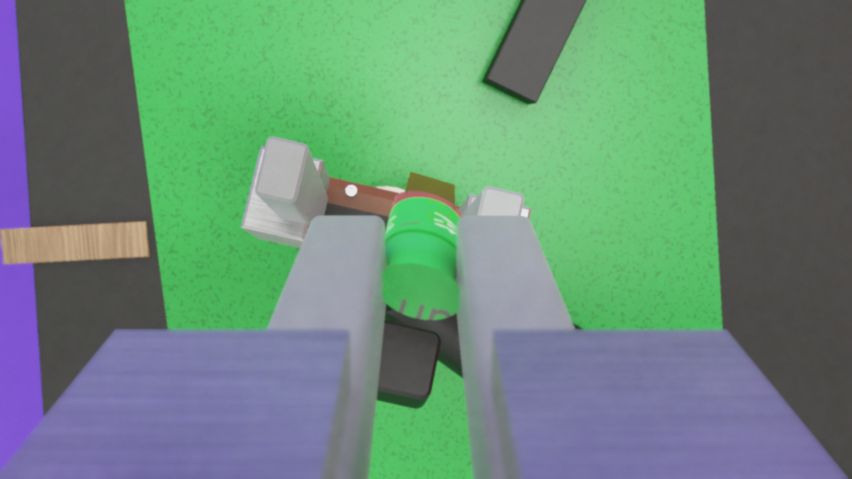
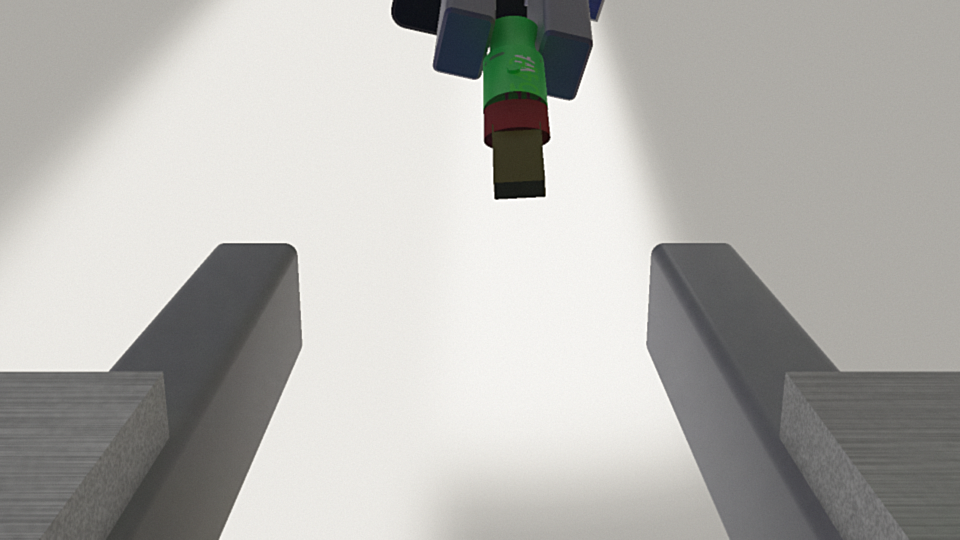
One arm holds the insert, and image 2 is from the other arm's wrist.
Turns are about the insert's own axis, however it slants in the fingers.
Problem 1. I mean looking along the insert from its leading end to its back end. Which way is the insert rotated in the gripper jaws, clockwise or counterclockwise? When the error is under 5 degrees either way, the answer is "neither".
Counterclockwise

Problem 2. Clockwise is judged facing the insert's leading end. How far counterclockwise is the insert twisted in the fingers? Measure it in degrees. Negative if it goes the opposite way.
16.7

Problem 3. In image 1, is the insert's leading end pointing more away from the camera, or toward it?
Away
